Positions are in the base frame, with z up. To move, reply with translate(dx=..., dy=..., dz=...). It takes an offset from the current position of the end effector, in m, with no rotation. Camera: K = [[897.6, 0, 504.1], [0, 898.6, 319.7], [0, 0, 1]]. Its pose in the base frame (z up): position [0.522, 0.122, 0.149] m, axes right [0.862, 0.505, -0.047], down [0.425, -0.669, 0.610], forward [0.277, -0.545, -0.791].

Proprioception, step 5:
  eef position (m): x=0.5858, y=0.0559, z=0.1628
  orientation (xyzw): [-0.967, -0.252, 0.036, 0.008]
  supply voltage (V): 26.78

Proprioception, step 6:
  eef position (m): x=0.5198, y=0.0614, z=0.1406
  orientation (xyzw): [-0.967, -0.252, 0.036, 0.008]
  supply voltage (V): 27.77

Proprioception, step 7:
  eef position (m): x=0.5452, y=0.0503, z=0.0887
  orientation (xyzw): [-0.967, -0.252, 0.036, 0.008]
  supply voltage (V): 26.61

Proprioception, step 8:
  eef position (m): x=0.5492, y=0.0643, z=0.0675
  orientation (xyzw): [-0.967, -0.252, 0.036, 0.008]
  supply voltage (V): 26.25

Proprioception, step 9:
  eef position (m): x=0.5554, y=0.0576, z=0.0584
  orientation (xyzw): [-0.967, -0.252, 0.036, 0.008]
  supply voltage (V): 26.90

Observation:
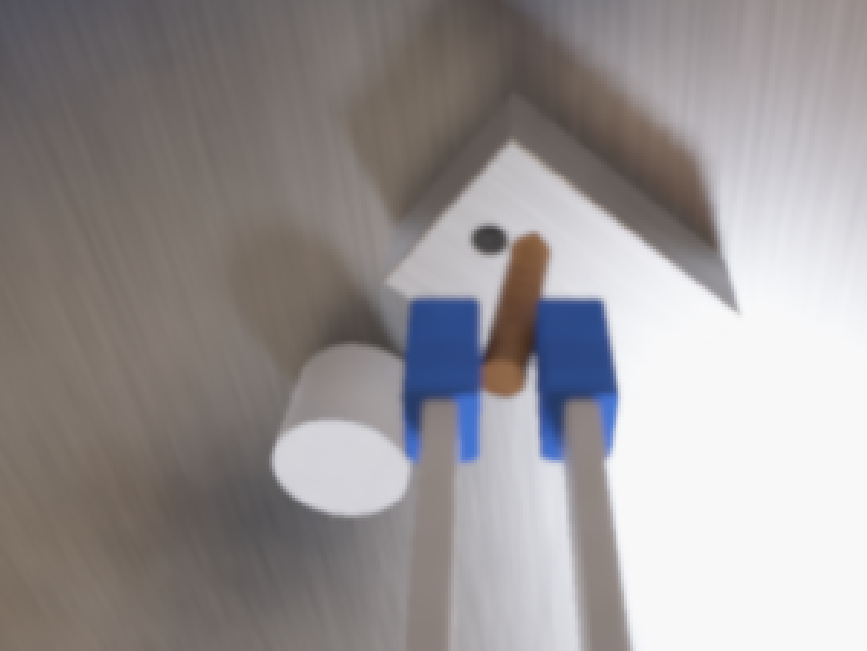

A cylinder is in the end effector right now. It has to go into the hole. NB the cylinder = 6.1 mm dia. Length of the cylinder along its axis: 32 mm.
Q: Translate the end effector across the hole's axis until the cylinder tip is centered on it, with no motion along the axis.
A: translate(dx=-0.0006, dy=-0.0144, dz=0.0000)
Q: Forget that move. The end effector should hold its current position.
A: translate(dx=0.0000, dy=0.0000, dz=0.0000)
